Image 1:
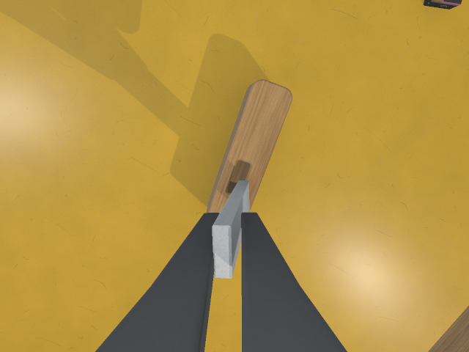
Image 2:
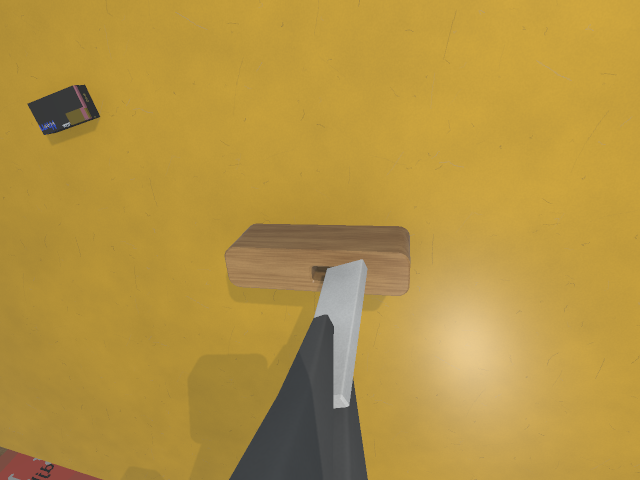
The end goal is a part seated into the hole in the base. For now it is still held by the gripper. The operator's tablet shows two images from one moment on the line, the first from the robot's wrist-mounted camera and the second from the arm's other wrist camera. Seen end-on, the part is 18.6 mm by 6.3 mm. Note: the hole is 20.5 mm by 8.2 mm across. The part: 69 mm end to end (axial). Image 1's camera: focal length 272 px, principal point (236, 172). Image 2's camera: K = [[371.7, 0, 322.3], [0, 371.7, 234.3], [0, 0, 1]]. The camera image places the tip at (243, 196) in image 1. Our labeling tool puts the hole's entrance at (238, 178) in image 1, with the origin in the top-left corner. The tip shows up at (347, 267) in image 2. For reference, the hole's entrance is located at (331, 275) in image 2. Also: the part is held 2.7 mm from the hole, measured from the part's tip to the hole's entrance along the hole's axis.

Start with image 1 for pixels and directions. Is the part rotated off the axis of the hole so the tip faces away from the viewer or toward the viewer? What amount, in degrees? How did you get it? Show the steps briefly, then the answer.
Tip at (243, 196)
50 mm back along its center line: (230, 230)
If it were straight, that would be at (253, 237)
The difference has a component of 10.5 px toward the viewer
At about 2.33 px/mm, that's 10.5 / 2.33 = 4.5 mm
Its back end leans asin(4.5 / 50) = 5° that way, so its tip points away from the viewer
=> 5 degrees away

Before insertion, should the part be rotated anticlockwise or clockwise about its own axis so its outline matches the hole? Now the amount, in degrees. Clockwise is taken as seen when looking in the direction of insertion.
21 degrees clockwise

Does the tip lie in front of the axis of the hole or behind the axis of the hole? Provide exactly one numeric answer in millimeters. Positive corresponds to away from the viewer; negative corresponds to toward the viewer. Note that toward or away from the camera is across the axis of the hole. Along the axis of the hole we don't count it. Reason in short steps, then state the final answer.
Image 1: tip at (243, 196), hole at (238, 178)
Image 2: tip at (347, 267), hole at (331, 275)
Let g be the gap along the axis, d the offset away from image 1's camera, and s the offset to the right in image 1
s ≈ 0.7 mm
In image 1 it looks 10.4 mm out along the axis: 0.27 g + 0.96 d - 0.01 s = 10.4
In image 2 it looks -5.7 mm out along the axis: 0.53 g - 0.67 d - 0.52 s = -5.7
Solving: g = 2.7 mm, d = 10.1 mm
=> +10.1

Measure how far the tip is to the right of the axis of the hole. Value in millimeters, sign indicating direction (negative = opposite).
+0.7

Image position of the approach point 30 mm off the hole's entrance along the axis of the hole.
(242, 195)

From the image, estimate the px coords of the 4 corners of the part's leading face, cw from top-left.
(239, 181), (247, 181), (248, 210), (240, 210)

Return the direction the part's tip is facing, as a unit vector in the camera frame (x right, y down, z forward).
[0.13, -0.18, 0.97]

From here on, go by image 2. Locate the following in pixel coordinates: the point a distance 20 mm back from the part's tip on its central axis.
(341, 297)

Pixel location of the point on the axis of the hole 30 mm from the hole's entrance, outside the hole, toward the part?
(318, 311)

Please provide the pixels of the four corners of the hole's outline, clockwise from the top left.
(310, 266), (352, 268), (352, 283), (311, 281)

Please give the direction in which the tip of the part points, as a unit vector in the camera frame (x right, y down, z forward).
[0.18, -0.56, 0.81]

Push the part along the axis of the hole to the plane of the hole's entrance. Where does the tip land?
(348, 265)

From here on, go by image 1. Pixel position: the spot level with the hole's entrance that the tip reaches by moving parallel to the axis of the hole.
(243, 194)
